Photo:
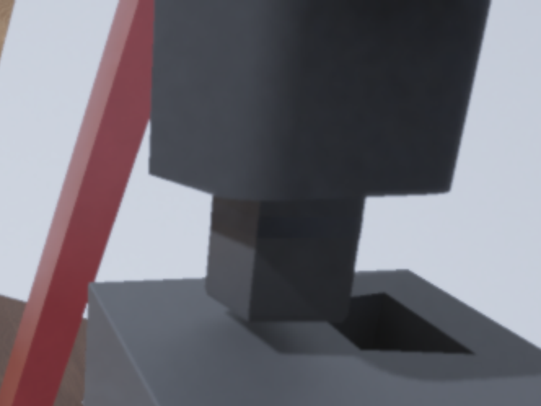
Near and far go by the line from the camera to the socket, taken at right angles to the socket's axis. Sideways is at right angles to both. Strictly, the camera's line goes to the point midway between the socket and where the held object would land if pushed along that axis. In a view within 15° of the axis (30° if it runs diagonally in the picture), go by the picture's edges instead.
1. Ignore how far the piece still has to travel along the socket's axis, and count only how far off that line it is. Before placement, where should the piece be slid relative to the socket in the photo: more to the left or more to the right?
It should be slid more to the right.
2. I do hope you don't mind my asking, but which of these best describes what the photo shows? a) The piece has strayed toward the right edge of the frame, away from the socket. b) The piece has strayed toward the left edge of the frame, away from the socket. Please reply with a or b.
b
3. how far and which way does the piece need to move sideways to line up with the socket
9 mm right
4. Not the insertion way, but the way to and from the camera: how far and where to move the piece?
5 mm farther from the camera
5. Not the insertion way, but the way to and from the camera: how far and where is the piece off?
5 mm too close to the camera
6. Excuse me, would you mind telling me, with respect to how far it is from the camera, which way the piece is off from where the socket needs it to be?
Too near the camera
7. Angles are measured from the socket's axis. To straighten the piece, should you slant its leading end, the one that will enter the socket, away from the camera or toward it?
away
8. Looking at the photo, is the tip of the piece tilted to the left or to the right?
To the right.
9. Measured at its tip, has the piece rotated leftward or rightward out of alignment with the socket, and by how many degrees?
Rightward, 3°
